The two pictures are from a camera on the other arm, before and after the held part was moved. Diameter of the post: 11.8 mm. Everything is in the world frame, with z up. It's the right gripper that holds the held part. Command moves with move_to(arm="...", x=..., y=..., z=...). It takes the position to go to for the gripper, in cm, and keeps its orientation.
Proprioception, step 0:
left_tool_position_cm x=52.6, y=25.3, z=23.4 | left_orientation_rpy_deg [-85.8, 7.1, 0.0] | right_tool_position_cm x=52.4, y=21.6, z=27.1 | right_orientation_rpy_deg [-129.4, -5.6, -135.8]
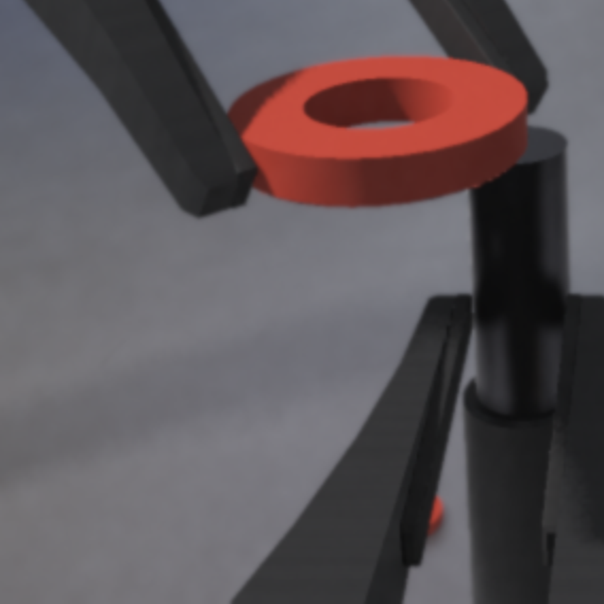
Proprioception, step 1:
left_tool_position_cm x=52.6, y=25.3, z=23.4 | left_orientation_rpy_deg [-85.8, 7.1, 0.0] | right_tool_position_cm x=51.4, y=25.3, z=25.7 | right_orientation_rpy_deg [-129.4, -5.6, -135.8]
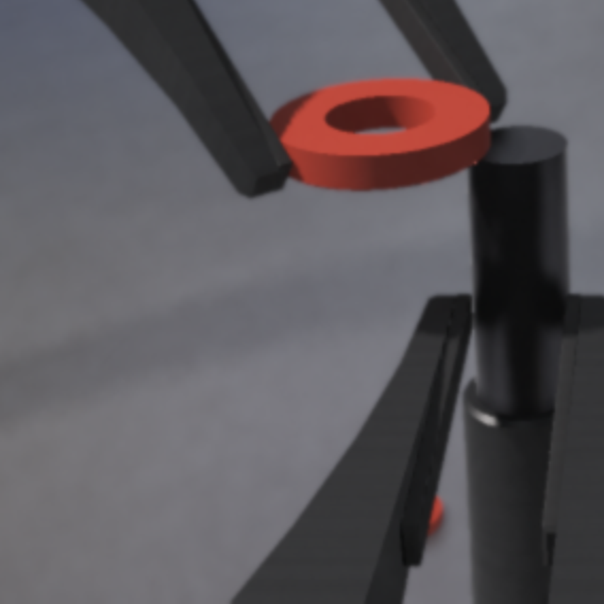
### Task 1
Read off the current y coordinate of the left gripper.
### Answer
25.3 cm
